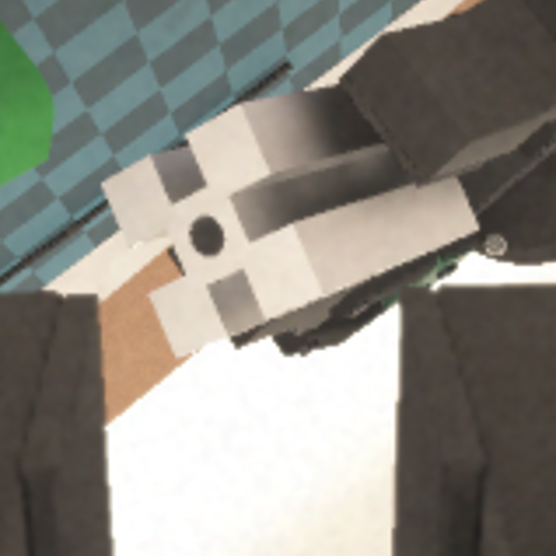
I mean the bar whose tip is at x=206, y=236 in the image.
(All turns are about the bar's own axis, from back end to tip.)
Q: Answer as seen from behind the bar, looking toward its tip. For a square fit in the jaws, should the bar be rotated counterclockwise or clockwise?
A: Clockwise
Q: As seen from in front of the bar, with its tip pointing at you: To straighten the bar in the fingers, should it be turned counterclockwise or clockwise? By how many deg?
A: 15° counterclockwise
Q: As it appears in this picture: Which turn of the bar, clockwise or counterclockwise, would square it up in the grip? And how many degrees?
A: 15° counterclockwise
